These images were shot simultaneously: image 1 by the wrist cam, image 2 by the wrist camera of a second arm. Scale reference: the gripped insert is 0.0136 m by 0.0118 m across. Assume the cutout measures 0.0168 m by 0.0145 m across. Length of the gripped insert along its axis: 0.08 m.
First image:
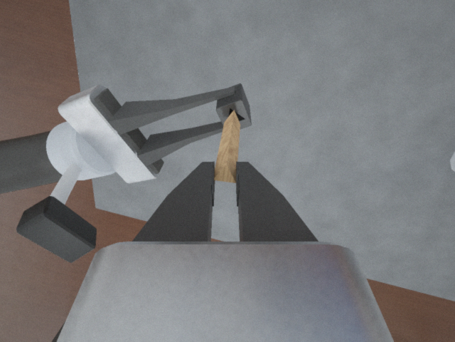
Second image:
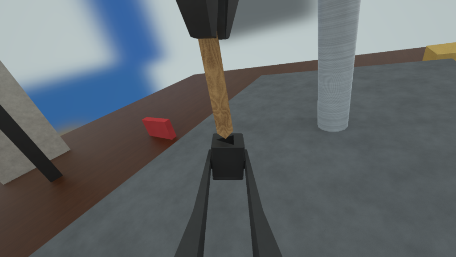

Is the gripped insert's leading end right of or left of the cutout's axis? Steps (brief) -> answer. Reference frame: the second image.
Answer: Tip at [225, 134], cutout at [227, 139]
Gap along the axis ≈ 5.2 mm
Pushed straight in, it lands at [225, 139]
Its miss has a component of 2.4 px left
Scale that way ≈ 1.2 px/mm
Offset = 2.4 / 1.2 = 2.0 mm
Final answer: Left
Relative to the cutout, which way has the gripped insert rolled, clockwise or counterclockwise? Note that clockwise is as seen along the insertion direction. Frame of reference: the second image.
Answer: Clockwise
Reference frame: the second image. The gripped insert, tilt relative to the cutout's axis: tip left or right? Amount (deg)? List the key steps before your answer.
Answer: Tip at [225, 134]
50 mm back along its center line: [213, 71]
If it were straight, that would be at [224, 70]
The difference has a component of 10.9 px left
At about 1.43 px/mm, that's 10.9 / 1.43 = 7.6 mm
Its tail end leans asin(7.6 / 50) = 9° that way, so its tip points right
Final answer: Right, 9 degrees
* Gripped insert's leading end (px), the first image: [232, 119]
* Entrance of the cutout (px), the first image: [234, 117]
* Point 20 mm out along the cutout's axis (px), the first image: [234, 130]
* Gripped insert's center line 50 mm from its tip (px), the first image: [228, 148]
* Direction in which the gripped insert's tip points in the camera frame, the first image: [0.08, -0.56, 0.83]
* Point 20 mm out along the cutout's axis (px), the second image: [227, 117]
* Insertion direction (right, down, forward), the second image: [0.00, 0.90, 0.44]
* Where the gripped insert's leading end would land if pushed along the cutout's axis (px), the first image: [232, 115]
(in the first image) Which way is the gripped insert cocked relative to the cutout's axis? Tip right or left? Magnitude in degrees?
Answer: Right, 3 degrees
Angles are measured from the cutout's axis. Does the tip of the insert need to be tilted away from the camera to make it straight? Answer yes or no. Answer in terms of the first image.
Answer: no
